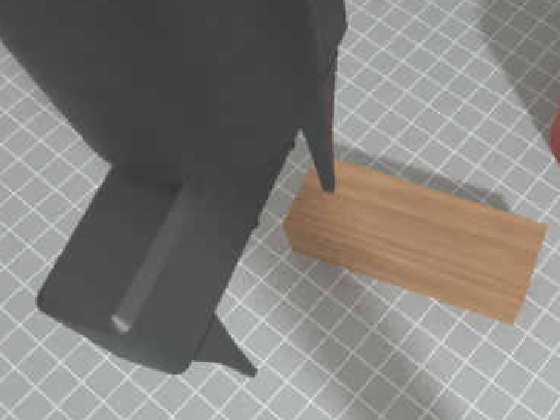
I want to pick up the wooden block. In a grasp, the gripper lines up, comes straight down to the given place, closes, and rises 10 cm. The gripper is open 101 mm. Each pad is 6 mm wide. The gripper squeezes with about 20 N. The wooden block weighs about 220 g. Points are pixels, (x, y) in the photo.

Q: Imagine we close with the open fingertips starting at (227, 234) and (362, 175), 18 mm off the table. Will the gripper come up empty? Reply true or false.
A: true
